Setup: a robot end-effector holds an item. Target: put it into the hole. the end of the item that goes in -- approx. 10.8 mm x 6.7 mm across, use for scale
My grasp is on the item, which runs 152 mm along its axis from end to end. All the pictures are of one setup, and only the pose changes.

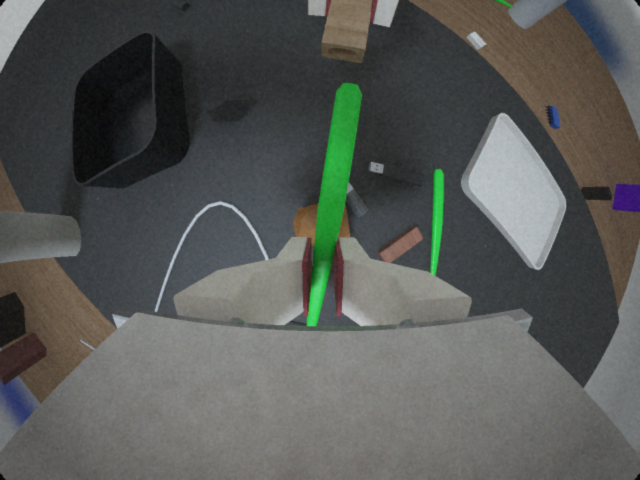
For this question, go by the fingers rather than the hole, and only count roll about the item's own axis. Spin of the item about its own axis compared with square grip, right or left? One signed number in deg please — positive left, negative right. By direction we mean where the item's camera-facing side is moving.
5.5

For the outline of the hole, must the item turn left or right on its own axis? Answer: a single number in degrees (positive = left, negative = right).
-4.2

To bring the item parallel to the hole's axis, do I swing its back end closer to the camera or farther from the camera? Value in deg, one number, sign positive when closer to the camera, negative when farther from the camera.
-0.3

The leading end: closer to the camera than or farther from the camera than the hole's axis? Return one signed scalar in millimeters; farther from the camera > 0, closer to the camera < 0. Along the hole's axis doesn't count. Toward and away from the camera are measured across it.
2
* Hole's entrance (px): (342,53)
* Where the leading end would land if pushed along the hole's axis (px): (355,57)

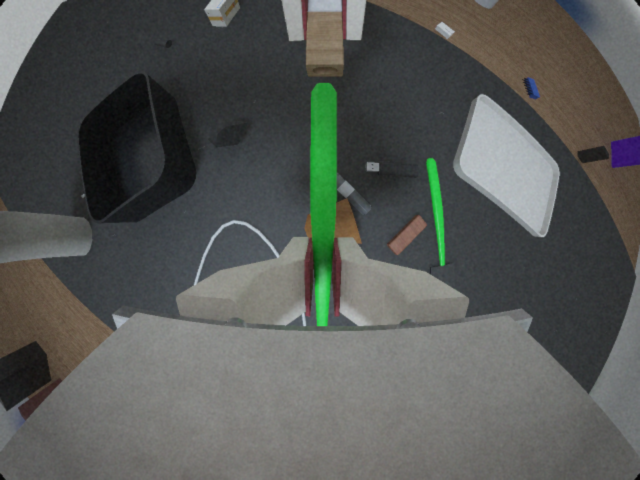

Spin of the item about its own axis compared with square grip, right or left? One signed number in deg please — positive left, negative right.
0.0

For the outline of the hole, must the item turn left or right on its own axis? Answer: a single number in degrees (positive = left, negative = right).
1.6

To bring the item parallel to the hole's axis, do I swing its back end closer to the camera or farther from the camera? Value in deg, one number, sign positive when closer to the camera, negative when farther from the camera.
0.0

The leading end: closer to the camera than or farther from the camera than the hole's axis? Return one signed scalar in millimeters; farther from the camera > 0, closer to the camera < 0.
-14
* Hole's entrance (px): (324,70)
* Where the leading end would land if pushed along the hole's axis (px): (324,57)

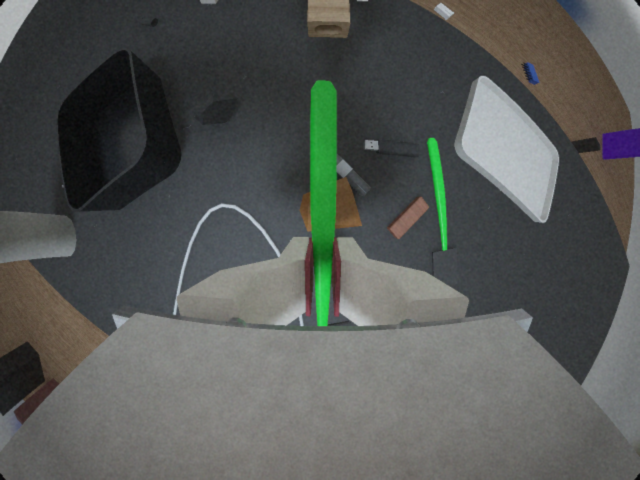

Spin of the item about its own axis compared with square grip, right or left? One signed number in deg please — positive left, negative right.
-17.4

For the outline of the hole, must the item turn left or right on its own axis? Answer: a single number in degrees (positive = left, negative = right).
16.3

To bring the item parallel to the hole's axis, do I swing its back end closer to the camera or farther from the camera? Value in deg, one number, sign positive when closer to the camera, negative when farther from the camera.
0.0

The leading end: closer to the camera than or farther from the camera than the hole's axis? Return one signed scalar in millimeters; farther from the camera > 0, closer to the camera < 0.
1
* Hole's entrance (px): (328,29)
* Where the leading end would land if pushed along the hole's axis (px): (323,30)

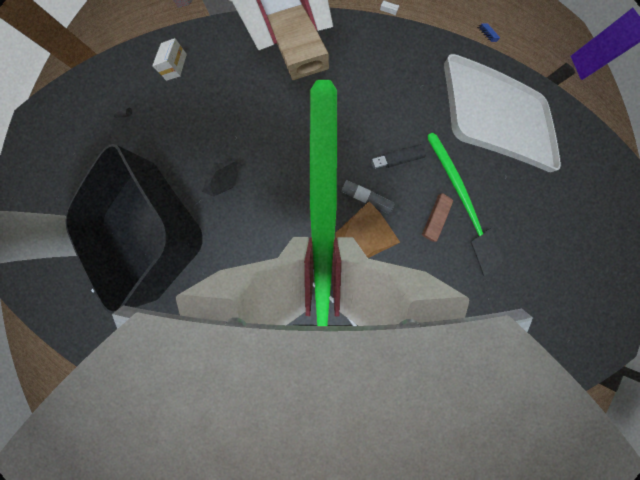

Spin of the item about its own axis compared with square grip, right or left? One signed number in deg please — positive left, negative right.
0.0

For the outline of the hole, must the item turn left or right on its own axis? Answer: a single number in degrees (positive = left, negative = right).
0.0

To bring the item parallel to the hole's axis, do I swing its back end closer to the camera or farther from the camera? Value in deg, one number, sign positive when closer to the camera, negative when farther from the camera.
4.9

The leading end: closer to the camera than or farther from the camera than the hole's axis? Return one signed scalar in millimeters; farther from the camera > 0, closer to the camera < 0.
-4
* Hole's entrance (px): (309,67)
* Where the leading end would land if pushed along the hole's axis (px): (314,60)
